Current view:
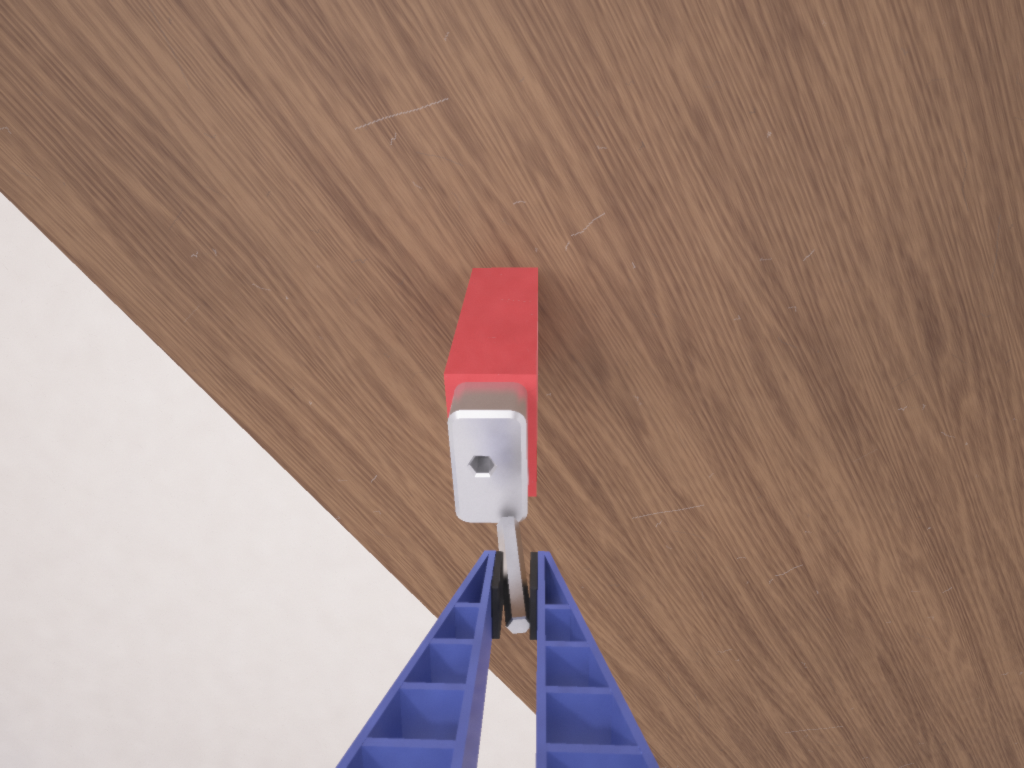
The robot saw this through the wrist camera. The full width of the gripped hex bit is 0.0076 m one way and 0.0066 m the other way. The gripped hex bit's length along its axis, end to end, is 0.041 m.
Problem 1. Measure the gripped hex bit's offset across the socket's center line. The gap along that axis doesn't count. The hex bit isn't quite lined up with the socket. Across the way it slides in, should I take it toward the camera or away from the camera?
toward
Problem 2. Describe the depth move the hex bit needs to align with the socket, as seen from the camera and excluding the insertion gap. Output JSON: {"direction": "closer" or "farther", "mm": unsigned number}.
{"direction": "closer", "mm": 21.7}
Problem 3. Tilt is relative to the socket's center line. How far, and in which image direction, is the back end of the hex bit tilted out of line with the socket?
7° to the right
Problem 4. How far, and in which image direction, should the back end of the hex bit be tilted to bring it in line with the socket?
7° to the left
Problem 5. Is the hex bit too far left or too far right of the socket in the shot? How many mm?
Right, 10.3 mm
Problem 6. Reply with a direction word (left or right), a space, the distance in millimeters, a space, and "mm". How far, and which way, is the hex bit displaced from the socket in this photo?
right 10.3 mm
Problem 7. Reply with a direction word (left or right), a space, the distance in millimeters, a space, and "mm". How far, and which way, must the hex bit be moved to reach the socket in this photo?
left 10.3 mm
